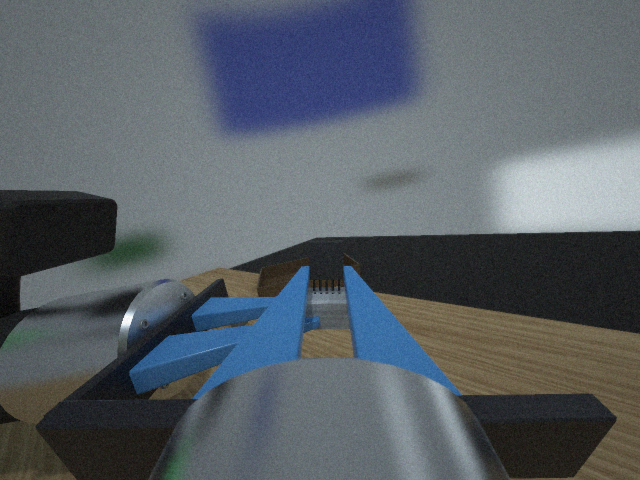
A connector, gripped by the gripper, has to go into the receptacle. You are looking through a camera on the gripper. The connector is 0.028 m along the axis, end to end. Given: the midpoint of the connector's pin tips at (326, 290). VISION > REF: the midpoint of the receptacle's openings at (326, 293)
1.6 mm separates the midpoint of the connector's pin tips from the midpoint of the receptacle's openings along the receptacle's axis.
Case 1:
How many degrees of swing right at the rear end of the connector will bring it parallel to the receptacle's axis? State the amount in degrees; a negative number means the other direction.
0.0
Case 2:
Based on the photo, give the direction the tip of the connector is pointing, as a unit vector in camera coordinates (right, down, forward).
[0.01, 0.98, 0.19]
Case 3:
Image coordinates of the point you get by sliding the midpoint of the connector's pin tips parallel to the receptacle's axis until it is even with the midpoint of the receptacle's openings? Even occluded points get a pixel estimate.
(326, 293)
